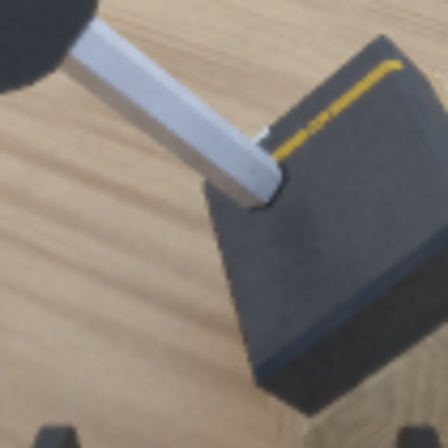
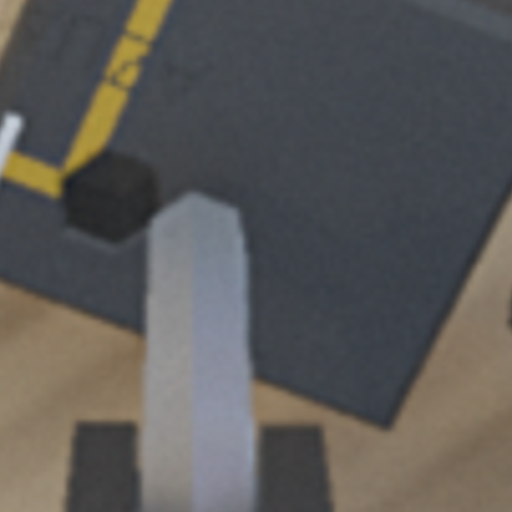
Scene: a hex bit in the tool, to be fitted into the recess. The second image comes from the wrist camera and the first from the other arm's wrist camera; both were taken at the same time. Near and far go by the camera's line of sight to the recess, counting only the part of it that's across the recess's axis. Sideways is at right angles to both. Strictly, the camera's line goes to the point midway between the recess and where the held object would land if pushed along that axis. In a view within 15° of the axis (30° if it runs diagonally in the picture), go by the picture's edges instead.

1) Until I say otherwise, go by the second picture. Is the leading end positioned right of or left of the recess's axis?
Right
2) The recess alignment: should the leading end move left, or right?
Left
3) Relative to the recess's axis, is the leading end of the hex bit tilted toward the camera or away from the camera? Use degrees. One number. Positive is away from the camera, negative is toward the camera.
0
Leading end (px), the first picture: (262,186)
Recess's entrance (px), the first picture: (263,185)
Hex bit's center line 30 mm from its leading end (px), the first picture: (92,54)
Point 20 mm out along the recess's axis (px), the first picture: (161,105)
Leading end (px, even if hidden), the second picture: (198,235)
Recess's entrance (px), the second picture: (109,200)
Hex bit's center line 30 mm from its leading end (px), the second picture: (199,468)
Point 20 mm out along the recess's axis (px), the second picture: (99,336)
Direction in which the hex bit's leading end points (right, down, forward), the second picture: [0.06, -0.32, 0.95]
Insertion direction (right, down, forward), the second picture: [0.06, -0.32, 0.95]
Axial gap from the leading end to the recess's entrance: 4.9 mm
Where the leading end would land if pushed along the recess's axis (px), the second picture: (197,204)
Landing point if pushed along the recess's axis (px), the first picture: (286,204)
